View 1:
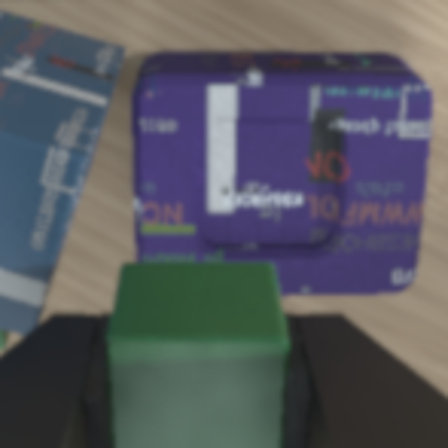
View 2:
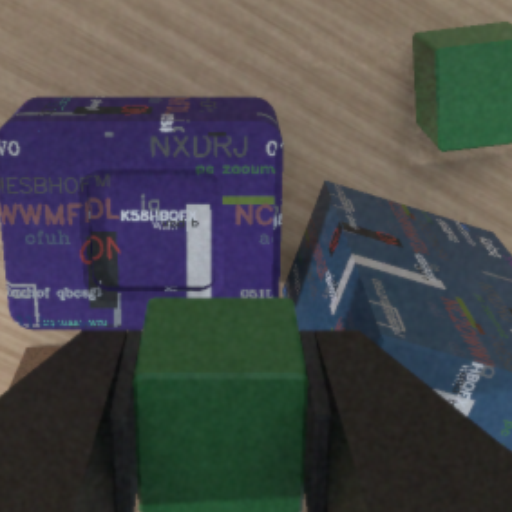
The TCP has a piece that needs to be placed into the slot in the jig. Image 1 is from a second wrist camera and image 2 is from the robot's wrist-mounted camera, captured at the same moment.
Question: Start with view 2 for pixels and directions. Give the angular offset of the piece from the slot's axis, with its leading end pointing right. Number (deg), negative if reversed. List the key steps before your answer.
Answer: Leading end at (220, 360)
20 mm back along its center line: (220, 442)
If it were straight, that would be at (220, 442)
The difference has a component of 0.0 px right
At about 7.62 px/mm, that's 0.0 / 7.62 = 0.0 mm
Its back end leans asin(0.0 / 20) = 0° that way
=> 0

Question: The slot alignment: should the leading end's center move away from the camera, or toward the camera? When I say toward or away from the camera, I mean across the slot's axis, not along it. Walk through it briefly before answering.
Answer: View 2: leading end at (220, 360), slot at (152, 237)
View 1: leading end at (197, 327), slot at (270, 190)
Let g be the gap along the axis, d the offset away from view 2's camera, and s the offset to the right in view 2
s ≈ 14.4 mm
In view 2 it looks 16.5 mm out along the axis: 0.4 g + 0.91 d - 0.09 s = 16.5
In view 1 it looks 17.5 mm out along the axis: 0.37 g - 0.88 d - 0.31 s = 17.5
Solving: g = 51.8 mm, d = -3.2 mm
=> away

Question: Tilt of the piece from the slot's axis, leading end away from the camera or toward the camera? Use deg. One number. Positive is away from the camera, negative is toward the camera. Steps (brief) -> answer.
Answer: Leading end at (220, 360)
20 mm back along its center line: (220, 442)
If it were straight, that would be at (220, 442)
The difference has a component of 0.0 px toward the camera
At about 6.44 px/mm, that's 0.0 / 6.44 = 0.0 mm
Its back end leans asin(0.0 / 20) = 0° that way
=> 0
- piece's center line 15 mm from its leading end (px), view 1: (197, 384)
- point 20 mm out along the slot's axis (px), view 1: (279, 230)
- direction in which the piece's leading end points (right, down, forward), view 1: [0.00, -0.33, 0.95]
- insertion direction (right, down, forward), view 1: [0.00, -0.33, 0.95]
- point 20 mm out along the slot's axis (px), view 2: (144, 278)
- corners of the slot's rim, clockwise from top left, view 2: (85, 177), (215, 177), (216, 294), (91, 294)
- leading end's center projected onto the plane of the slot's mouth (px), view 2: (220, 231)
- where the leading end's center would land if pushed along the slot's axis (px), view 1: (197, 197)
